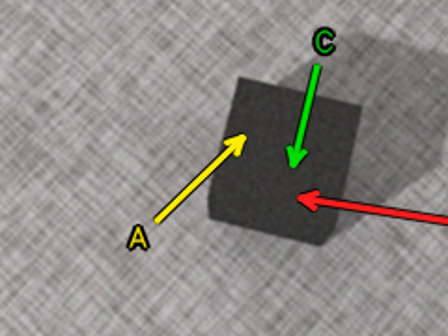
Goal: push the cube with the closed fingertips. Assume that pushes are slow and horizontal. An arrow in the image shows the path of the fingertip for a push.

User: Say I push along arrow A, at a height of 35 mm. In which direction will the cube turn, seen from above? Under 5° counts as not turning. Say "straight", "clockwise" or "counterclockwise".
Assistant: clockwise
